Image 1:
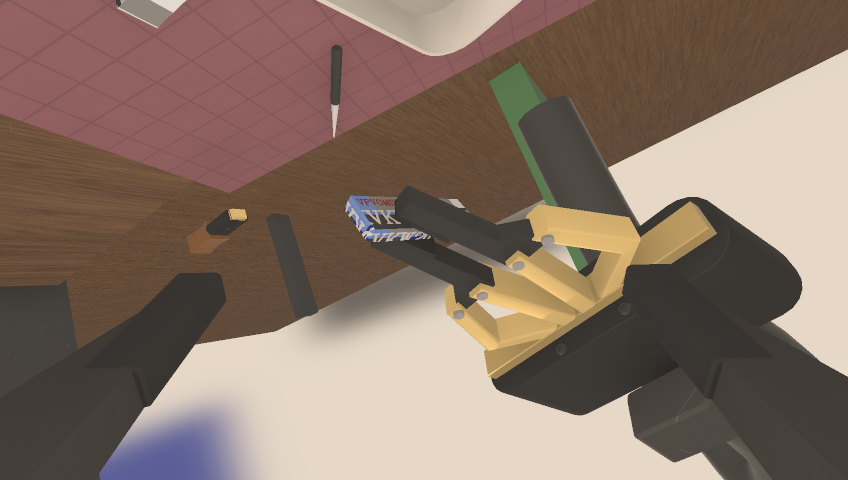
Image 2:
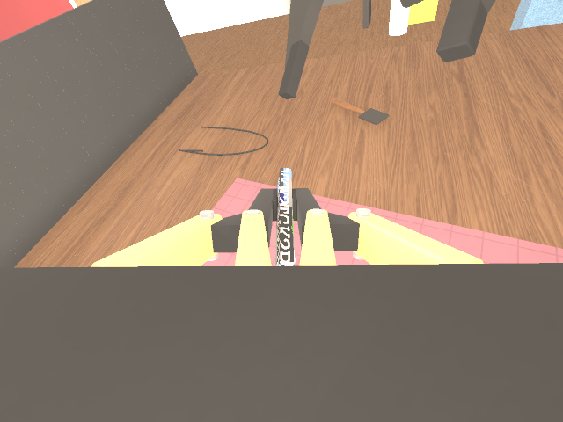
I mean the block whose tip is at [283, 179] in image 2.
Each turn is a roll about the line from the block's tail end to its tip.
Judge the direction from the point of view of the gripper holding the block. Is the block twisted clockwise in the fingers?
yes

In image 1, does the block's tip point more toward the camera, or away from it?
toward

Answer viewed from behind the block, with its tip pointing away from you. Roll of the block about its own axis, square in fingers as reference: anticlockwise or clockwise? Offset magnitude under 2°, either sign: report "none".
clockwise

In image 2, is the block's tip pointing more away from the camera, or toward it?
away
